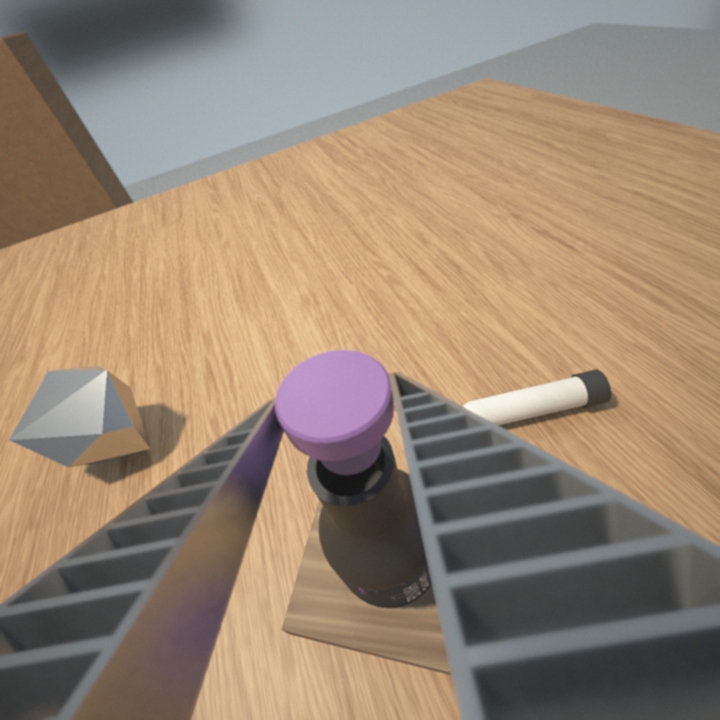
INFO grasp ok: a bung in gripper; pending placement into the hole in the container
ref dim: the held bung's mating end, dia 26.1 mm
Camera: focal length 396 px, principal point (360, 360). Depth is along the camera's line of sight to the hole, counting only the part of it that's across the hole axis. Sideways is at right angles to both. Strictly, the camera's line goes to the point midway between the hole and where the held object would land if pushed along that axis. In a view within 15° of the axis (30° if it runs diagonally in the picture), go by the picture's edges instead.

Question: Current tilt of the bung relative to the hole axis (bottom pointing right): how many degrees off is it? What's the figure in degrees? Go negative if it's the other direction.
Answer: -3

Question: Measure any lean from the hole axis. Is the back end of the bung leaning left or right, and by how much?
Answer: Right, 3°

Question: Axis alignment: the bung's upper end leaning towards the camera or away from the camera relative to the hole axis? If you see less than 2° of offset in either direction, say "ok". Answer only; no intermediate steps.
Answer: ok
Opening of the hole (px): (349, 462)
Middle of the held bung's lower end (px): (349, 445)
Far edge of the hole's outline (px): (338, 435)
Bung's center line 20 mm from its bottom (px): (339, 412)
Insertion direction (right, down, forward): [0.20, 0.67, 0.71]
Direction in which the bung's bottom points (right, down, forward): [0.15, 0.69, 0.70]
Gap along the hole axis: 6.6 mm
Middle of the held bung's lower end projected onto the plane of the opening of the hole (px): (353, 454)
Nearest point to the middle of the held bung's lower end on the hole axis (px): (345, 453)
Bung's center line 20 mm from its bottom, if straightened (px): (336, 414)
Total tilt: 3°
